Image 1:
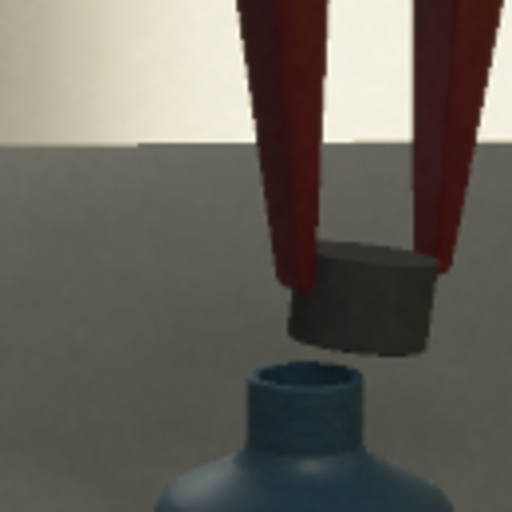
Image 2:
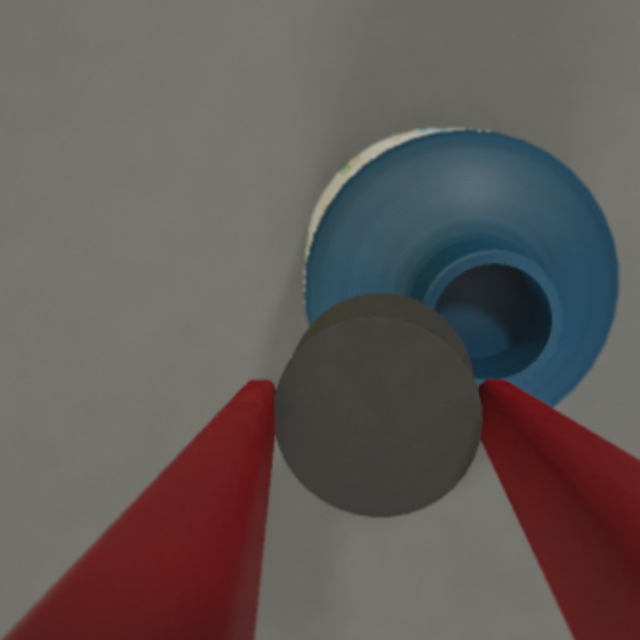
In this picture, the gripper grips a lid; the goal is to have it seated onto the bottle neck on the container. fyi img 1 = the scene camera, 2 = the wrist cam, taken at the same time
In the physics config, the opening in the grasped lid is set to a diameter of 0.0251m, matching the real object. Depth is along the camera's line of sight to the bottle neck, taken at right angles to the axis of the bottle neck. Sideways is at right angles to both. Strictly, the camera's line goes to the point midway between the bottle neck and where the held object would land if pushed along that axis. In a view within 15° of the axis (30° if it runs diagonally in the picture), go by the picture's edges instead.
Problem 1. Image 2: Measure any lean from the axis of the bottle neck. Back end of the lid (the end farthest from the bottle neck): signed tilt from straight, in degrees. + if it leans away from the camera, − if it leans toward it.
-4°
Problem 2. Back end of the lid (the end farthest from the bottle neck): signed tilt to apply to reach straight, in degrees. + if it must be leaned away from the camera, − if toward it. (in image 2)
4°
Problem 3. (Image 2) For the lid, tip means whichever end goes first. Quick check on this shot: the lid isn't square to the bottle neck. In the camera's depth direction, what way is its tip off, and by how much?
Away from the camera, 4°
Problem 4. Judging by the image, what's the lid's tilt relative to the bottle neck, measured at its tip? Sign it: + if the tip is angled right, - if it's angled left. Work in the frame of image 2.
5°
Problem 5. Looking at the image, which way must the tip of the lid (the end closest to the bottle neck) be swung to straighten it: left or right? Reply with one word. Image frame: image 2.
left
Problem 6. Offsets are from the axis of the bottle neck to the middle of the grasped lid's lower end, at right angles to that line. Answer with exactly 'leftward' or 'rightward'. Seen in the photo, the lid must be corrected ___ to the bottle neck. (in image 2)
rightward
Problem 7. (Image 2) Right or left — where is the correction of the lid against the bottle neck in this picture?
Right
